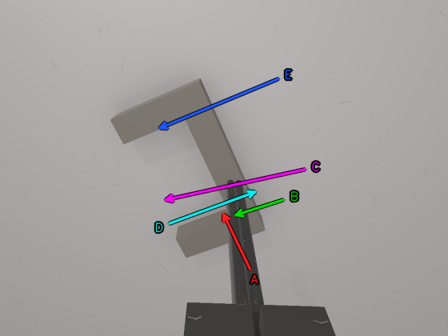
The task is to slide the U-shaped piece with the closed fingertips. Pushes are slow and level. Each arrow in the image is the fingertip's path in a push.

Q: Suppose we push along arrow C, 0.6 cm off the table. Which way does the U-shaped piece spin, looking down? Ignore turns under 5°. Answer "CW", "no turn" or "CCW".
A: CW
